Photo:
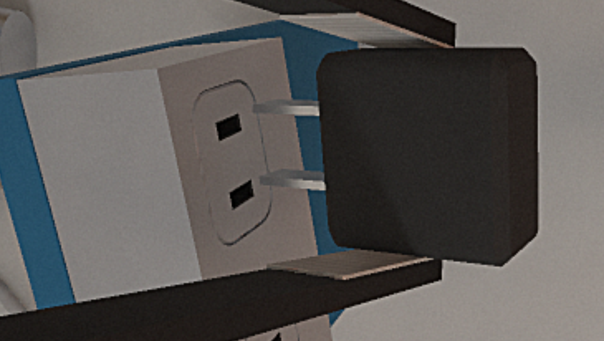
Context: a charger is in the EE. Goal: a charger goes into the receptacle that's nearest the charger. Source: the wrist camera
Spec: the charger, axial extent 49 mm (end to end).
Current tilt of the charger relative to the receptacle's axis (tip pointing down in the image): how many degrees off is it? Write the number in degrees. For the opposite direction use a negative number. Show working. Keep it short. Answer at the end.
Tip at (266, 141)
30 mm back along its center line: (415, 150)
If it were straight, that would be at (428, 132)
The difference has a component of 17.0 px down in the image
At about 6.08 px/mm, that's 17.0 / 6.08 = 2.8 mm
Its rear end leans asin(2.8 / 30) = 5° that way, so its tip points up in the image
Answer: -5

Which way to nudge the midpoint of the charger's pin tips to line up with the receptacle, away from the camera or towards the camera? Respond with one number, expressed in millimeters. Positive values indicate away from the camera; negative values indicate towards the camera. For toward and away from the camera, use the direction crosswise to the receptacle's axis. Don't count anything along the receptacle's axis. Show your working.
Tip at (266, 141), receptacle at (235, 161)
Gap along the axis ≈ 7.0 mm
Pushed straight in, it lands at (230, 143)
Its miss has a component of 3.8 px towards the camera
Scale that way ≈ 2.93 px/mm
Offset = 3.8 / 2.93 = 1.3 mm
Answer: 1.3

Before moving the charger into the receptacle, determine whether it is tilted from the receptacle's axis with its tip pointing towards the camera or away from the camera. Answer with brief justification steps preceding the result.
If it were straight, the charger would be seen about 62° from end-on
It's seen about 51° from end-on
Its rear end leans 62 - 51 = 11° towards the camera, so its tip points away from the camera
Answer: Away

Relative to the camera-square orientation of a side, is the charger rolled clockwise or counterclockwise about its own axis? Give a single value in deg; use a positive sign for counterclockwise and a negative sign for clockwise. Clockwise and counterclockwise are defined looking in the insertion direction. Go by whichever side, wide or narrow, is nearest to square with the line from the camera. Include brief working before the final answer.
Across its tip, its midline runs from (262, 101) to (269, 180)
Square to the camera, that would run from (268, 101) to (264, 181)
So it's rolled about 13° counterclockwise
Answer: 13

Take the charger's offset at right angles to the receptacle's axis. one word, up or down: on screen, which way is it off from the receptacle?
up

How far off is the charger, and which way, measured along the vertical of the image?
3.2 mm toward the top

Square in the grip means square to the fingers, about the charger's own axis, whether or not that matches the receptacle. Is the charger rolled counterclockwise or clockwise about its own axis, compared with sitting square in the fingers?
Counterclockwise

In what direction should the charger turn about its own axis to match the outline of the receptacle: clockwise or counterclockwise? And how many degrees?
Counterclockwise, 4°

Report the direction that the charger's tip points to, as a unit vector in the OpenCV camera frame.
[-0.91, -0.07, 0.41]

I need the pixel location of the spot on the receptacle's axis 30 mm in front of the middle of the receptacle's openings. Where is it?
(392, 153)

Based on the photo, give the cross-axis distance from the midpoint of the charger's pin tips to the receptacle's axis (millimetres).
3.5 mm
